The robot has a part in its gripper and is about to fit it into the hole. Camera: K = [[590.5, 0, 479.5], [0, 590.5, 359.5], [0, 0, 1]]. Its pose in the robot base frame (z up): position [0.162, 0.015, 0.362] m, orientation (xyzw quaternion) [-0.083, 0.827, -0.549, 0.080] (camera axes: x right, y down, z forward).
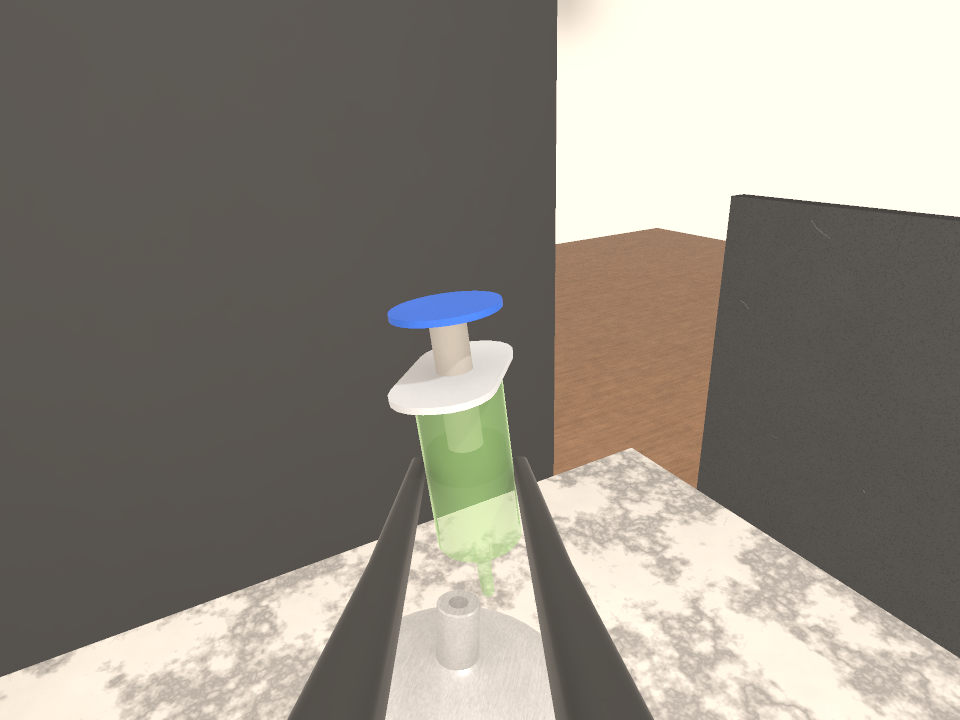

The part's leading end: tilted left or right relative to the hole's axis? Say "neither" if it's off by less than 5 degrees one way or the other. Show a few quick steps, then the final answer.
Leading end at [488, 592]
50 mm back along its center line: [461, 414]
If it were straight, that would be at [494, 406]
The difference has a component of 32.5 px left
At about 4.28 px/mm, that's 32.5 / 4.28 = 7.6 mm
Its tail end leans asin(7.6 / 50) = 9° that way, so its leading end points right
Answer: Right
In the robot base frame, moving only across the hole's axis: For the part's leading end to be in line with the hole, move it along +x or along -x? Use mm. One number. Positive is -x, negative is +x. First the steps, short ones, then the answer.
Move right ≈ -7.5 mm, along [-0.97, -0.22, -0.06]
Move farther from the camera ≈ -3.8 mm, along [0.22, -0.96, -0.16]
x: -7.5 × -0.97 + -3.8 × 0.22 = 6.4 mm
Answer: -6.4
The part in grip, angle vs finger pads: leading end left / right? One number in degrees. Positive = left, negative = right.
-8
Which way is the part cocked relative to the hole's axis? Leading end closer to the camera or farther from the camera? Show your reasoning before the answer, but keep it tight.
If it were straight, the part would be seen about 55° from end-on
It's seen about 50° from end-on
Its tail end leans 55 - 50 = 5° closer to the camera, so its leading end points farther from the camera
Answer: Farther
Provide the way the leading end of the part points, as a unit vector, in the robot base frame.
[-0.10, 0.05, -0.99]
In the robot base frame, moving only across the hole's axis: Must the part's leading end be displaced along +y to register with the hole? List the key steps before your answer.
Move right ≈ -7.5 mm, along [-0.97, -0.22, -0.06]
Move farther from the camera ≈ -3.8 mm, along [0.22, -0.96, -0.16]
y: -7.5 × -0.22 + -3.8 × -0.96 = 5.3 mm
Answer: Yes
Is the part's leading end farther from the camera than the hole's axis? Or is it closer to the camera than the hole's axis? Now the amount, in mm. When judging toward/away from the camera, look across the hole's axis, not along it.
Farther, 3.8 mm
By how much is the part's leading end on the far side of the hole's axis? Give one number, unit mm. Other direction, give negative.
3.8
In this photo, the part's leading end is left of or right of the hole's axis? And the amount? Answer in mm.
Right, 7.5 mm
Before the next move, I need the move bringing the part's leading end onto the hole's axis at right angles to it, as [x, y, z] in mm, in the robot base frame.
[6.4, 5.3, 1.1]
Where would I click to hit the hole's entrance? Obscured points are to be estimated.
[458, 602]
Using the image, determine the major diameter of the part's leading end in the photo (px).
12 px
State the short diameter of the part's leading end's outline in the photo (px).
9 px
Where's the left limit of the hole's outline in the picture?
[448, 601]
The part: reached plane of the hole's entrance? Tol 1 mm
Yes
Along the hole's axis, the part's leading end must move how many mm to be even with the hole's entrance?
0.4 mm
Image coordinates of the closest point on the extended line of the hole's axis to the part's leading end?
[458, 600]
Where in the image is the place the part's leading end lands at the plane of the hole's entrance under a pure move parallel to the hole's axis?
[488, 593]
